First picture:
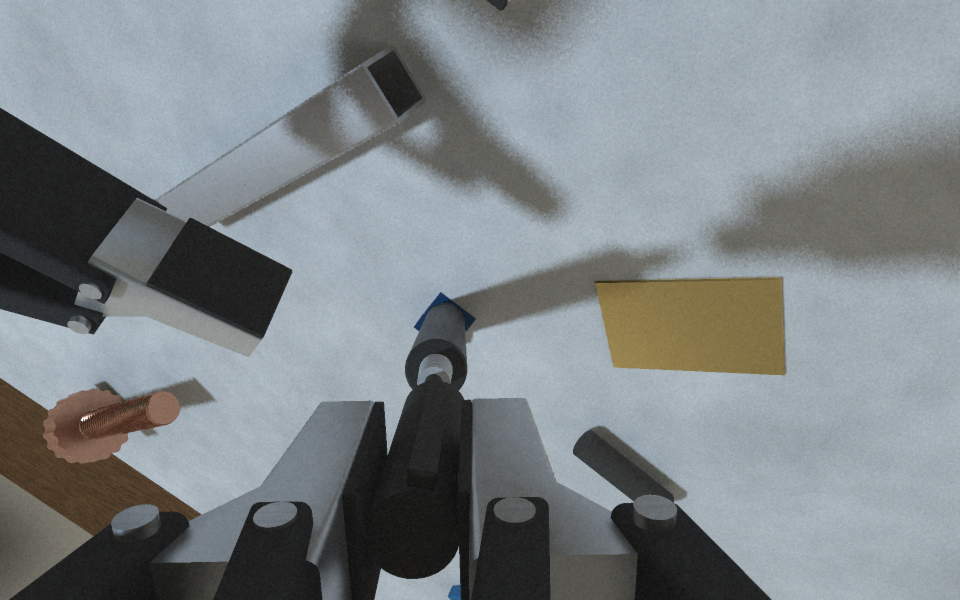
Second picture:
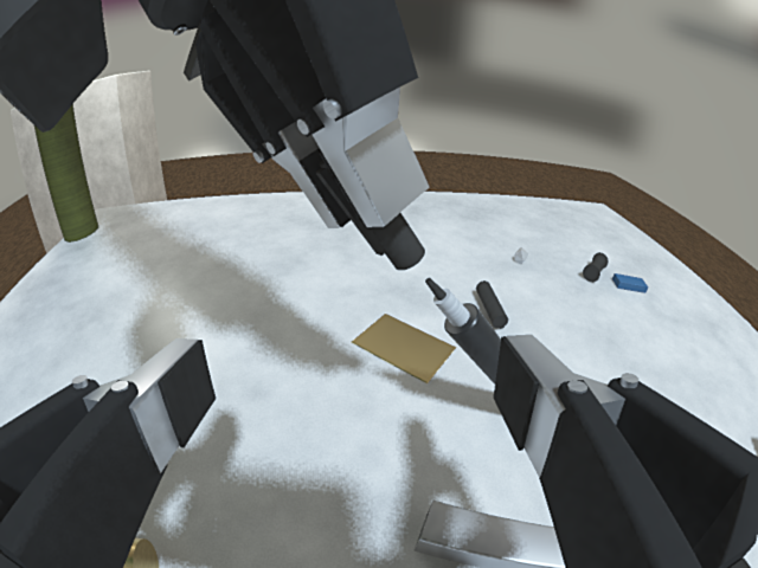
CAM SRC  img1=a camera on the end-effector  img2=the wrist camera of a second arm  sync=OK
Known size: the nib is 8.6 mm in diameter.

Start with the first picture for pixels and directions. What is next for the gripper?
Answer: Tilt the grasped marker cap's rear end 6° up in the image, pivoting on its leading end. Move the grasped marker cap 1 mm left and 1 mm up in the image. Then guide it straight on.
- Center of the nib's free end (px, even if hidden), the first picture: [431, 393]
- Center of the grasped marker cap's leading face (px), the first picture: [435, 409]
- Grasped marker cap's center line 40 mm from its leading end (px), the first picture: [416, 513]
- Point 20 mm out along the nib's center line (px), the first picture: [426, 418]
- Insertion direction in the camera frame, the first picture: [-0.03, -0.09, 1.00]
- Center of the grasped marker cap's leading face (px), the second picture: [410, 258]
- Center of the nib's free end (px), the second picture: [427, 280]
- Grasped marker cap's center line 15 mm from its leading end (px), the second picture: [388, 226]
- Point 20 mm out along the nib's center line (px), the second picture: [396, 243]
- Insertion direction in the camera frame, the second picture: [0.61, 0.62, 0.49]
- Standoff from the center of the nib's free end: 11 mm
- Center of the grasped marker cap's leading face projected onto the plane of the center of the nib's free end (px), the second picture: [426, 278]
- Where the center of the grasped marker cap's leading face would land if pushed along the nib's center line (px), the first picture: [437, 396]
